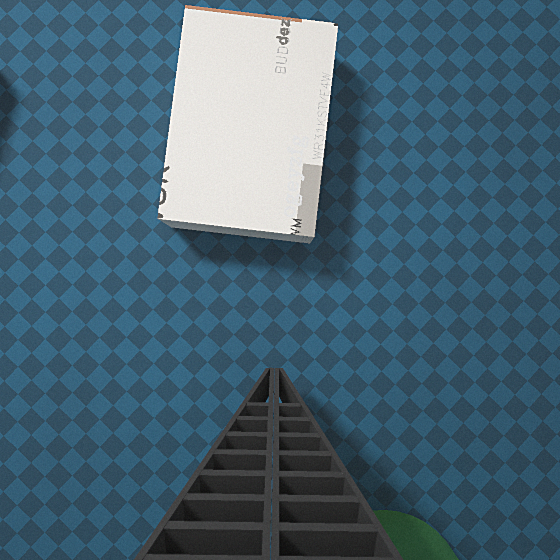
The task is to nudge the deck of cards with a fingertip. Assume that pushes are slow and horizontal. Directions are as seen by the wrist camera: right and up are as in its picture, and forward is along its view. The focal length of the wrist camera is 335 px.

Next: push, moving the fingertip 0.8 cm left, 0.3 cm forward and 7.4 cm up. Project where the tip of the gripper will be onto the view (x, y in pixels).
[255, 196]

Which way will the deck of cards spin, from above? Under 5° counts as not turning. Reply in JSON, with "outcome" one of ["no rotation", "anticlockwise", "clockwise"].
{"outcome": "no rotation"}

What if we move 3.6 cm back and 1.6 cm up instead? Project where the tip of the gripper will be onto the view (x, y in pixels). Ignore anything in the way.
[272, 363]

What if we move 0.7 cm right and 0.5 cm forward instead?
[291, 378]

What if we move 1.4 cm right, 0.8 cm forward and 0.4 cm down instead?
[307, 384]
